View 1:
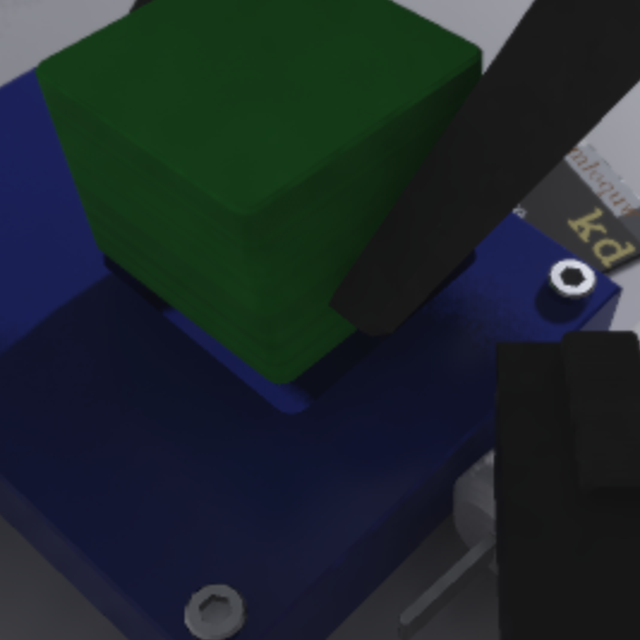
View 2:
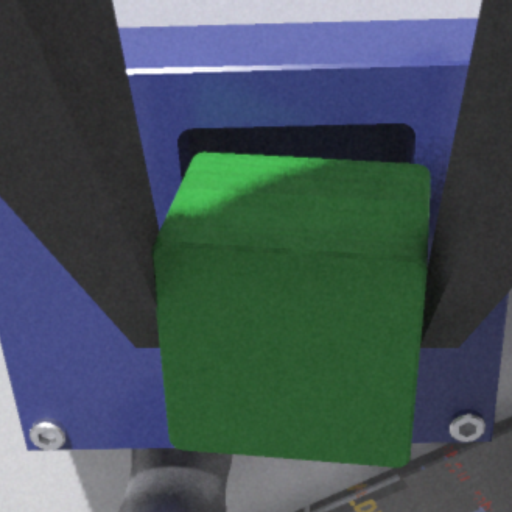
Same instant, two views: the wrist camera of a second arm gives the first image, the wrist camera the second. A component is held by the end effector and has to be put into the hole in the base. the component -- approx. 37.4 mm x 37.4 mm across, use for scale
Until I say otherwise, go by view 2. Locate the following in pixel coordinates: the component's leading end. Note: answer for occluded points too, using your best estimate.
(309, 261)

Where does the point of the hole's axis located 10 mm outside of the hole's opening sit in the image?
(299, 262)

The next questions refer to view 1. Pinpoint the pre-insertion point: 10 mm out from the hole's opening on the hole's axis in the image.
(289, 207)

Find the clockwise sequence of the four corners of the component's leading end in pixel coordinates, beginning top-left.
(96, 245), (297, 115), (481, 228), (281, 387)

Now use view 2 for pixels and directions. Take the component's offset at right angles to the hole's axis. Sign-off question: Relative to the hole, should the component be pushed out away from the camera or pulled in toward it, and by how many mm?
In toward the camera, 1.7 mm

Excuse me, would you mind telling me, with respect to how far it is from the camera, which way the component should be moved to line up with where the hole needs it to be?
Nearer the camera

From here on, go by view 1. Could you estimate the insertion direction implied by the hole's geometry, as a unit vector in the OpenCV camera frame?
[-0.09, 0.57, 0.82]

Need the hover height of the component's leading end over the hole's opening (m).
0.0068 m

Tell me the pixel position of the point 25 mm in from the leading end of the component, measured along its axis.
(264, 82)

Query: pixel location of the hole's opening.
(292, 256)

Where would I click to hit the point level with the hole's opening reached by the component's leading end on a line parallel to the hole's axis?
(292, 269)

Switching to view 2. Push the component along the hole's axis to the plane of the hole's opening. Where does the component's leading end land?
(308, 240)

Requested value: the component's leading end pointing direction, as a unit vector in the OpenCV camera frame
[0.12, -0.60, 0.79]

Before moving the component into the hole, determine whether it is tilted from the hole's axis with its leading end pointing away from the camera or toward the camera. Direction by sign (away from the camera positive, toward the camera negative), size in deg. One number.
0.2

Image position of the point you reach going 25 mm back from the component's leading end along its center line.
(290, 349)

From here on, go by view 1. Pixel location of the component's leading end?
(290, 236)

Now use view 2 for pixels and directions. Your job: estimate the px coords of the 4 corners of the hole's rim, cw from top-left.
(175, 128), (416, 122), (407, 322), (196, 326)

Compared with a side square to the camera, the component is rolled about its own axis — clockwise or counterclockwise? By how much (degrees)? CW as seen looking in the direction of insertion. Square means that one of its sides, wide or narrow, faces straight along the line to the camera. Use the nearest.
Counterclockwise, 10.1°

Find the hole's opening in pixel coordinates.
(299, 231)

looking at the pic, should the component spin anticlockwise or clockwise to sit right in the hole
anticlockwise

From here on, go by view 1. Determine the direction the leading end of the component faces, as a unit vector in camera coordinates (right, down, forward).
[0.00, 0.63, 0.77]

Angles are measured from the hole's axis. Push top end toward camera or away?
toward

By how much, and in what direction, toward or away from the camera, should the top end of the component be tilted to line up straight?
5.3° toward the camera

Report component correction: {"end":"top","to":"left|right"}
{"end":"top","to":"right"}

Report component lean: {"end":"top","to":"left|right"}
{"end":"top","to":"left"}
